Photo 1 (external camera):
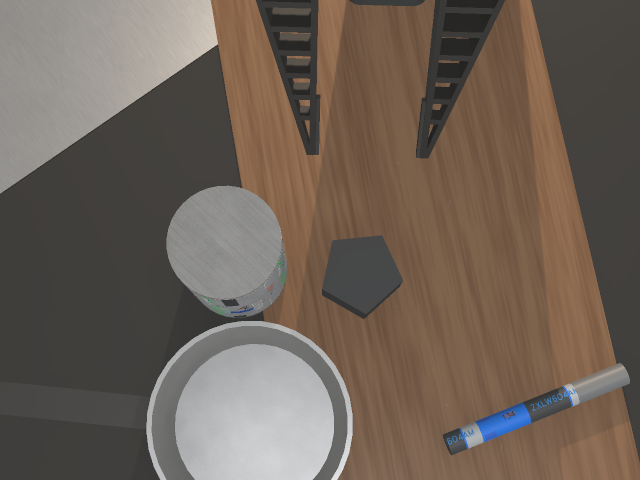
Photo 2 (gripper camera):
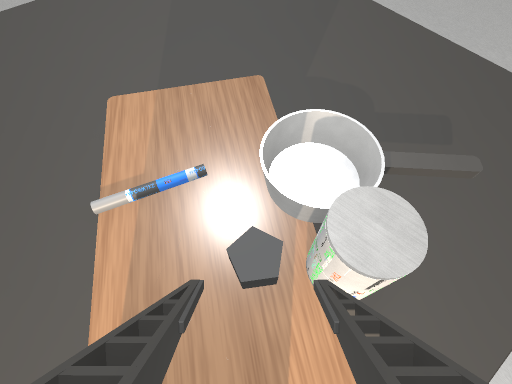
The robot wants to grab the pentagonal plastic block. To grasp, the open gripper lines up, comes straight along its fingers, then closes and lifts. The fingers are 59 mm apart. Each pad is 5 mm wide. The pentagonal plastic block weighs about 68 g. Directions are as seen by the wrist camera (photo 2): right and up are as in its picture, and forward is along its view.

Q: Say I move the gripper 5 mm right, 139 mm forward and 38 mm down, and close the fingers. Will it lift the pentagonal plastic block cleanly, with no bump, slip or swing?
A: Yes

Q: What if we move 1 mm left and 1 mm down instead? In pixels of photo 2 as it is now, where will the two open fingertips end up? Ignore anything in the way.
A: (201, 285) and (310, 285)

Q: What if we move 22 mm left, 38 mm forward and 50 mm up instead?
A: (181, 191) and (268, 191)
